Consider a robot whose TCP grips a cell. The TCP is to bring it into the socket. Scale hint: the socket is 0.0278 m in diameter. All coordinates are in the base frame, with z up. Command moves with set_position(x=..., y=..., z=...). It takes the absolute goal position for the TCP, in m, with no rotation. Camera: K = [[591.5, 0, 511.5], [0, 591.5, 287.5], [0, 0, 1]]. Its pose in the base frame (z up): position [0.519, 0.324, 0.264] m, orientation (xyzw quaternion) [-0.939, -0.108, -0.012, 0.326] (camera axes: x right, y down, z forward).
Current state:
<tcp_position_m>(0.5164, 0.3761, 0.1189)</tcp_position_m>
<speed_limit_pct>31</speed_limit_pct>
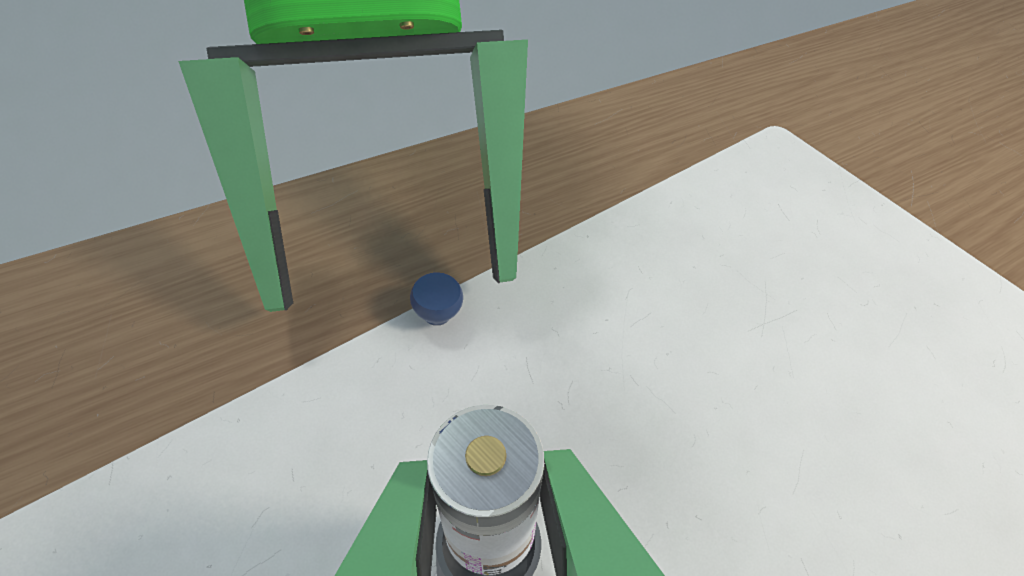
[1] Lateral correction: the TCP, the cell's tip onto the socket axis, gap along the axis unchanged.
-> set_position(x=0.5171, y=0.3746, z=0.1189)

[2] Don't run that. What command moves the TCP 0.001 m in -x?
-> set_position(x=0.5154, y=0.3761, z=0.1189)
